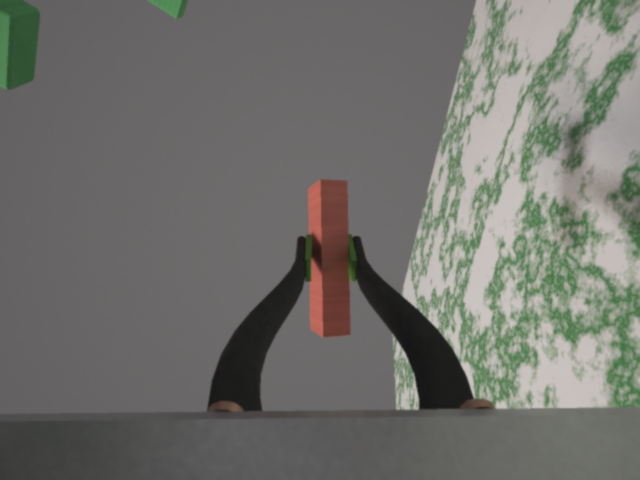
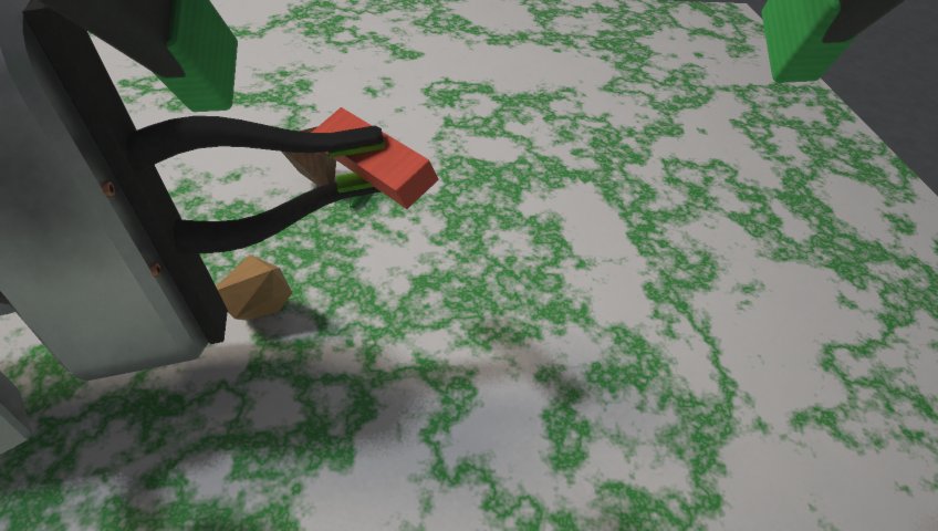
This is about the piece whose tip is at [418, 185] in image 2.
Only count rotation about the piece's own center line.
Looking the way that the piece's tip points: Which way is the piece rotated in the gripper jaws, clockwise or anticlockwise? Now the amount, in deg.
Clockwise, 17°
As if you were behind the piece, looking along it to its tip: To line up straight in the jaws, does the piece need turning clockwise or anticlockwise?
Anticlockwise
